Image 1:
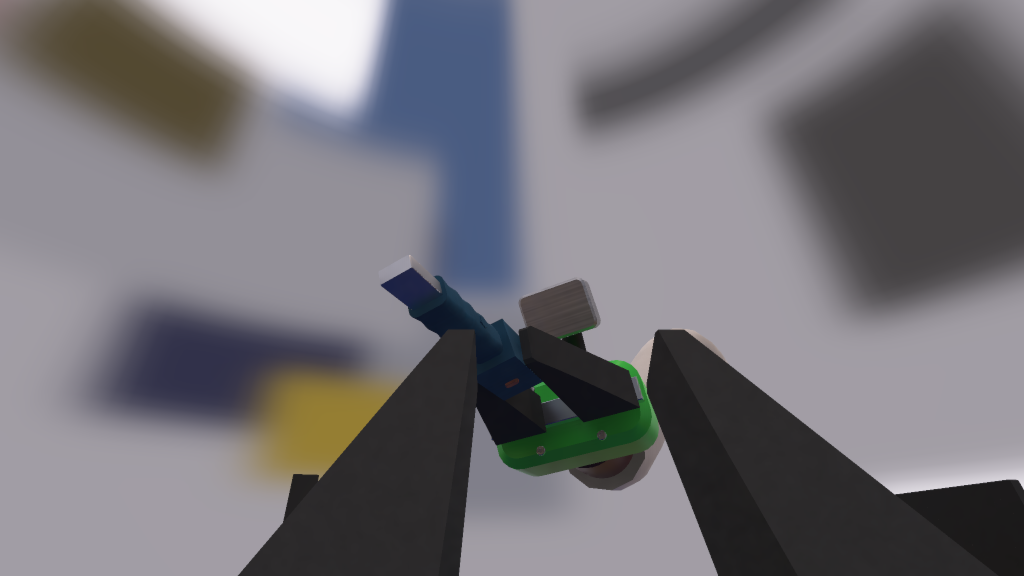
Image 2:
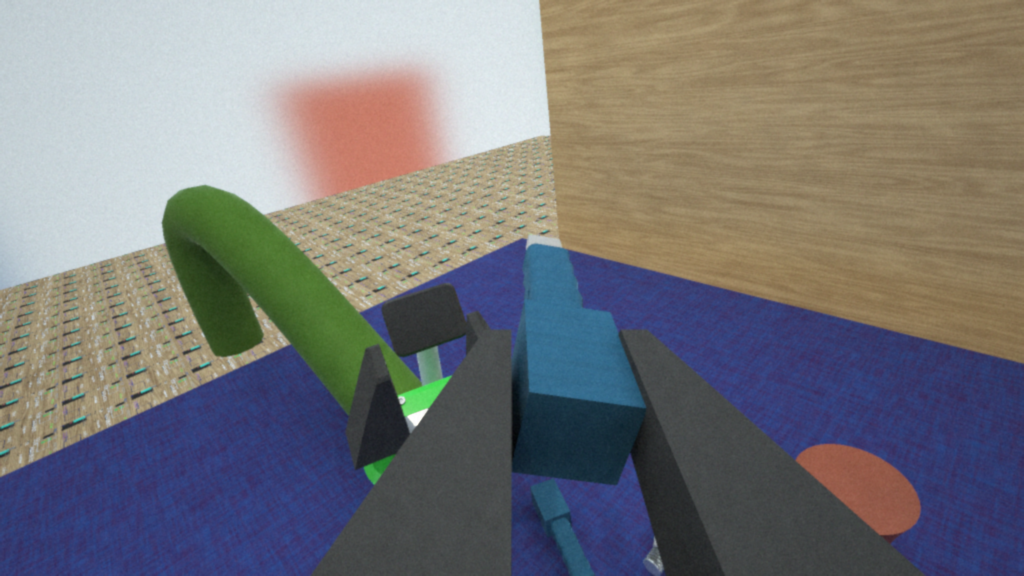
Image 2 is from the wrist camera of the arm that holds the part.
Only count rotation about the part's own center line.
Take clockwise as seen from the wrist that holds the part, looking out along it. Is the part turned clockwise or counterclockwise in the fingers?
Clockwise
